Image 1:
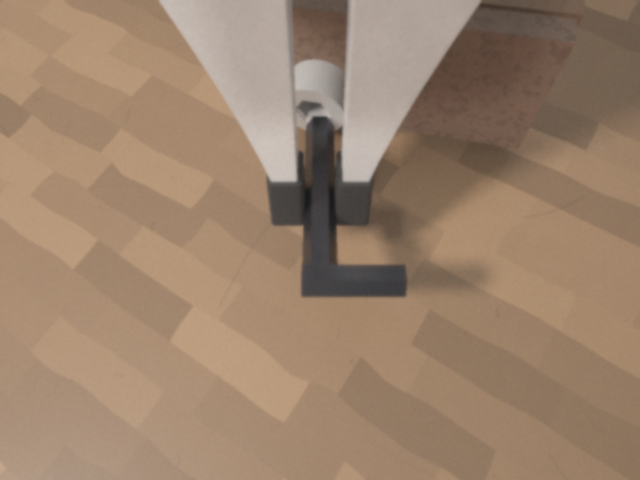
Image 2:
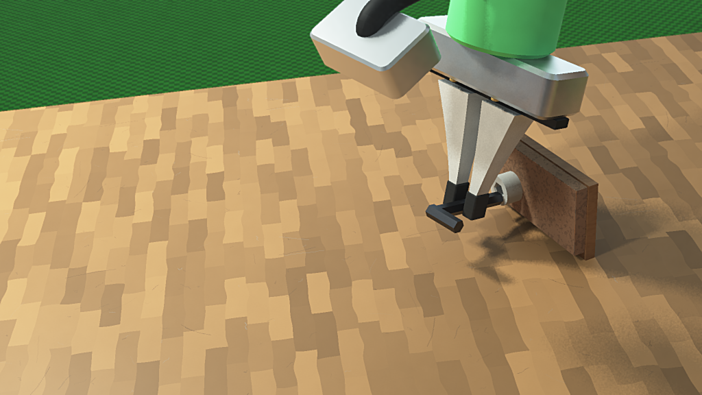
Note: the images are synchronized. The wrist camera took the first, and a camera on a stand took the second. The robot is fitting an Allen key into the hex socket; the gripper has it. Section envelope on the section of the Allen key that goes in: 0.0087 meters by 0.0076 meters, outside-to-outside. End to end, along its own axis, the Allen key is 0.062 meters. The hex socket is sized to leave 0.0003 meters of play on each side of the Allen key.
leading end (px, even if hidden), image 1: (320, 124)
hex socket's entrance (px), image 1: (312, 112)
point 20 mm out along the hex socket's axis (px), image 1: (296, 167)
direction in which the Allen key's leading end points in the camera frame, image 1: [0.00, -0.79, 0.61]
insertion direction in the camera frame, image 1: [0.24, -0.89, 0.38]
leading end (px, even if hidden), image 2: (498, 198)
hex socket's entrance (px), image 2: (498, 190)
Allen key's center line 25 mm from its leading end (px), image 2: (472, 204)
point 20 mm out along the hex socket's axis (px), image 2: (471, 199)
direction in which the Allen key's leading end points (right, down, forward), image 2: [0.76, -0.16, 0.63]
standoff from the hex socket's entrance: 1.4 mm
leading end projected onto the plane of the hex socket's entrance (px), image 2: (500, 197)
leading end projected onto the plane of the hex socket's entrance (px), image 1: (321, 121)

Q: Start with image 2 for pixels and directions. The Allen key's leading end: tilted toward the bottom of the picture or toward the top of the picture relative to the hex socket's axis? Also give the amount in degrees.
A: down, 3°

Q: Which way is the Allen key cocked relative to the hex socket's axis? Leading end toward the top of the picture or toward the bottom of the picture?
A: down

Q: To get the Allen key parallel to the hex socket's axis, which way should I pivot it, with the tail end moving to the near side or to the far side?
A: far side

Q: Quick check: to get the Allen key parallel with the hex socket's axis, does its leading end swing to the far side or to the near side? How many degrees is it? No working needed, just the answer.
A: near side, 20°

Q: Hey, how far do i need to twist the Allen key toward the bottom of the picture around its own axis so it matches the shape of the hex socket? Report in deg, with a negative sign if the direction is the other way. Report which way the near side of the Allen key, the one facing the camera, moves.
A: -2

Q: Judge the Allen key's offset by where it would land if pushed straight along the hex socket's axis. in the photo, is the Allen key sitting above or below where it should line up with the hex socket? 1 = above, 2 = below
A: 2

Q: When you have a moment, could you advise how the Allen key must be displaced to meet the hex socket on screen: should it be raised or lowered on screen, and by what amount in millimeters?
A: Raised, 4.4 mm
